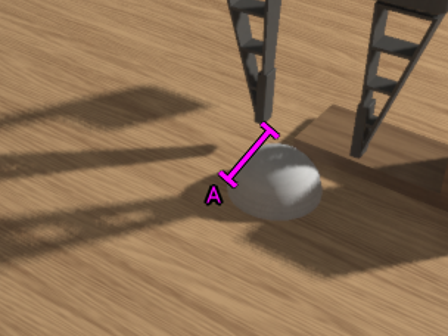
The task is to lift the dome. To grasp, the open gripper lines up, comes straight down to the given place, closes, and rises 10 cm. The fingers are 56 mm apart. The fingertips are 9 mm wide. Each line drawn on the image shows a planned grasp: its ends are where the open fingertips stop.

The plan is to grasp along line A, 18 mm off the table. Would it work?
No.
